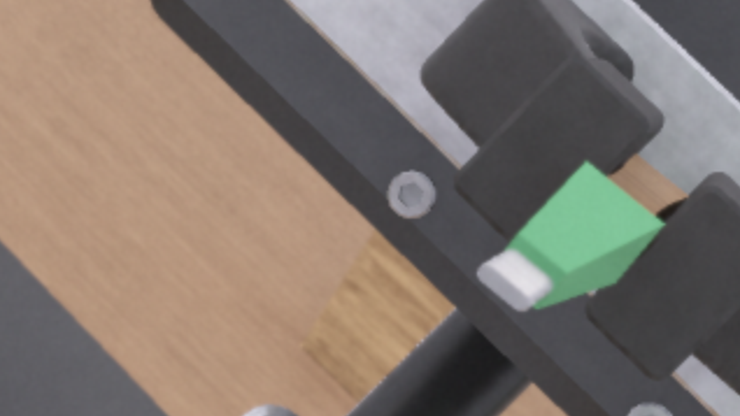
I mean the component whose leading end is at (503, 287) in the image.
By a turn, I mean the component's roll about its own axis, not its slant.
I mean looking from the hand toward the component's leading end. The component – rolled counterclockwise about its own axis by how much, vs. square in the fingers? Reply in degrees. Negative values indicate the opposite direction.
-5
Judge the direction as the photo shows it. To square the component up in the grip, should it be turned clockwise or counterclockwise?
Clockwise
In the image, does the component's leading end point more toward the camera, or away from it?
Toward
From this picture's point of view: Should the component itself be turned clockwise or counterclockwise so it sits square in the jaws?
Clockwise
